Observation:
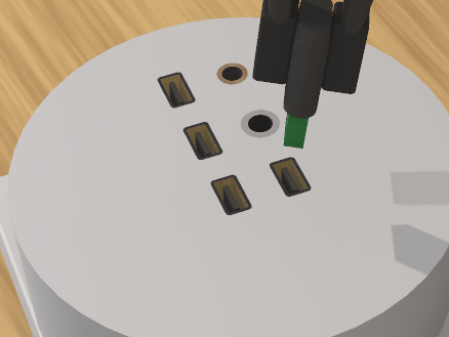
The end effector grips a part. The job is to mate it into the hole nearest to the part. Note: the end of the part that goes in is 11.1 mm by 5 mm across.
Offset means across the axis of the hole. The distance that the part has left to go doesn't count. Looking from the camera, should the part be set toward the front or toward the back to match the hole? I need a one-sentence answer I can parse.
It should be set toward the back.
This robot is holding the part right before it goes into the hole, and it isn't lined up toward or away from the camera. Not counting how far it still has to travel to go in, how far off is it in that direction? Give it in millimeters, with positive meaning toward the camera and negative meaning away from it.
+4 mm
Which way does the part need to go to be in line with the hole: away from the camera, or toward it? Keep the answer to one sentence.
It needs to go away from the camera.
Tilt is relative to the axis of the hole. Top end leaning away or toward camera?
away
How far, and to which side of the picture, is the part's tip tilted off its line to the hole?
8° to the left
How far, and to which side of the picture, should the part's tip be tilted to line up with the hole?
8° to the right
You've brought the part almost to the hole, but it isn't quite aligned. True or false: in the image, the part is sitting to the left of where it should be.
False
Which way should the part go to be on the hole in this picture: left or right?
left
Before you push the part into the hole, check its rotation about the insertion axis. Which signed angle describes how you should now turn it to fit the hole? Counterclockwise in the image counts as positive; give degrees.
+26°
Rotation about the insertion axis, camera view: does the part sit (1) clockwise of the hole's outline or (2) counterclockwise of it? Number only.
1
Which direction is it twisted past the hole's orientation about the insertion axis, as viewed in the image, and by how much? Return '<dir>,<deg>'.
clockwise,26
